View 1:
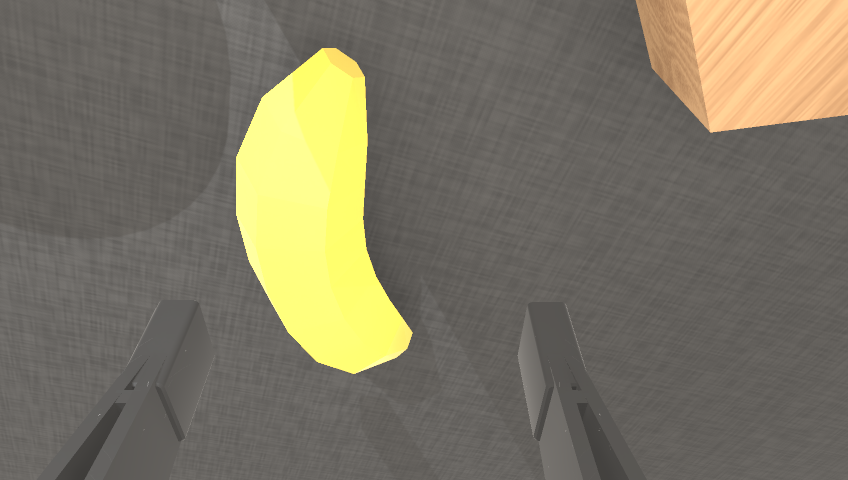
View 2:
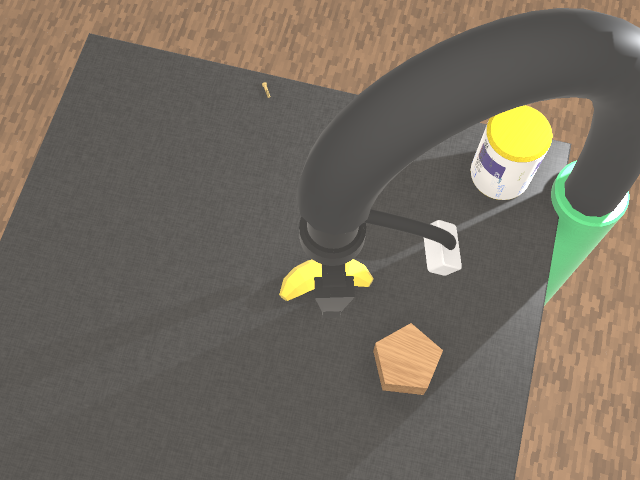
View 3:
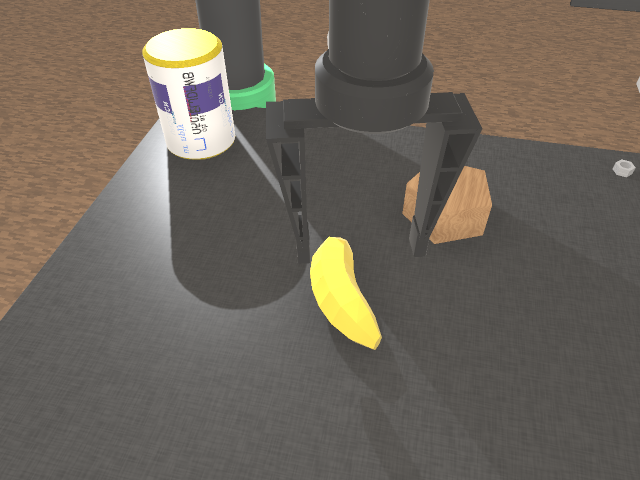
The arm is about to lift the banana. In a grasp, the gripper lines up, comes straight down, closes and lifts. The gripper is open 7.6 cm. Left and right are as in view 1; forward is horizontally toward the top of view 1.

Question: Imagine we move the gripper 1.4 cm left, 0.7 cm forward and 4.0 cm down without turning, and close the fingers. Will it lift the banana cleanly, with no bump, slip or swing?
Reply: Yes

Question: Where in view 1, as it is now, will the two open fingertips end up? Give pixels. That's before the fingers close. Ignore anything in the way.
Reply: (194, 208) and (457, 211)
